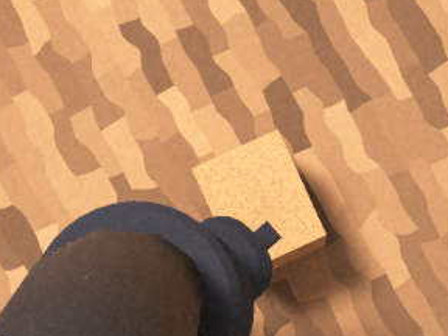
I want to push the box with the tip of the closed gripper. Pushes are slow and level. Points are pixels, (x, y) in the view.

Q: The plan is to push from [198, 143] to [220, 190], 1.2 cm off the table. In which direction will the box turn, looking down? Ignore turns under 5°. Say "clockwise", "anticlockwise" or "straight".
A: anticlockwise

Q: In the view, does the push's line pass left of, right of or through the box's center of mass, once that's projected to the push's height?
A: Left of it

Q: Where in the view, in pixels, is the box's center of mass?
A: [262, 210]
